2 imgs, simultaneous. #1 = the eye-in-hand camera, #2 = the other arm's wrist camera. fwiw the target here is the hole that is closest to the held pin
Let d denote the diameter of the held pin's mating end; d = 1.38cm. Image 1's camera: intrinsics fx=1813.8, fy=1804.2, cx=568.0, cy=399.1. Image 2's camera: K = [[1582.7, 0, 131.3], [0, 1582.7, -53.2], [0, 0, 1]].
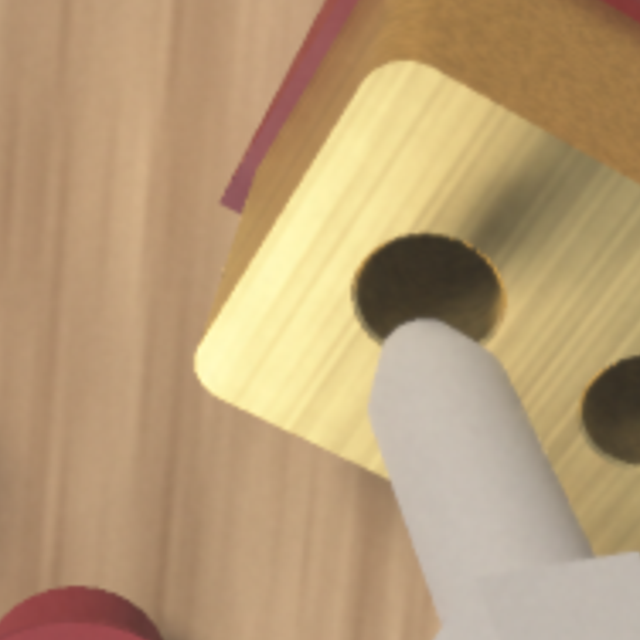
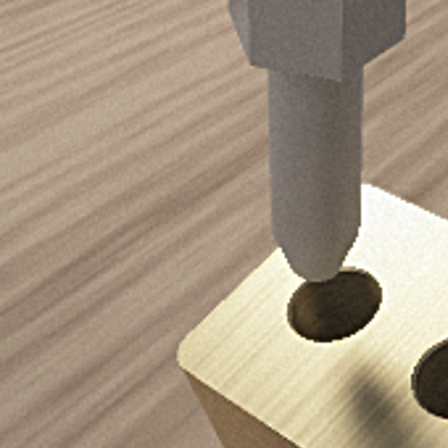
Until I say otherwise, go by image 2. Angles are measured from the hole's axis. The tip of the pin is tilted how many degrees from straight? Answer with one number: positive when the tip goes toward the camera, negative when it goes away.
-7°
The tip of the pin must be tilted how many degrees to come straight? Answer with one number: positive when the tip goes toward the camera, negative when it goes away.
+7°
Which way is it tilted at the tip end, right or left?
left
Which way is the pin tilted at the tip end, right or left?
Left
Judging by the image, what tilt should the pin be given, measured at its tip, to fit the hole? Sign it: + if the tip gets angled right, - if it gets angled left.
16°
